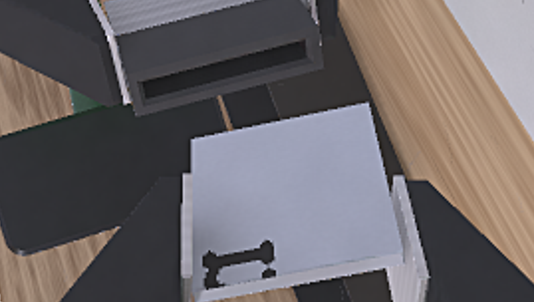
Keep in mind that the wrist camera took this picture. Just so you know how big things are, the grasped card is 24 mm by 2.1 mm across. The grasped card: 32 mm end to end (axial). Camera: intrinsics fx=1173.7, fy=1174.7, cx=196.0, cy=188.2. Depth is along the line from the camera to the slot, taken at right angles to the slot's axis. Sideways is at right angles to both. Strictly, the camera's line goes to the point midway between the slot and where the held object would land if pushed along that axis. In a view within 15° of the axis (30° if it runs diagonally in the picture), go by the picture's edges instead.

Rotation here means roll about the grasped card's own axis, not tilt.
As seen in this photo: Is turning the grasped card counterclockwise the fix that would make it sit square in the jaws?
No
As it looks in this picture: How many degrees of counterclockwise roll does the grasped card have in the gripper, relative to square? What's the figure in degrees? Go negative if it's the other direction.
14.6
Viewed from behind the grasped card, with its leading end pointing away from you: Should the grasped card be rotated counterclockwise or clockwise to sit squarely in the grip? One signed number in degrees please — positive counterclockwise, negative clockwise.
-14.6
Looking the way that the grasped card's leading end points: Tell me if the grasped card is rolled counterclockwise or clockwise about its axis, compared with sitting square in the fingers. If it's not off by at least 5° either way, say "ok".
Counterclockwise
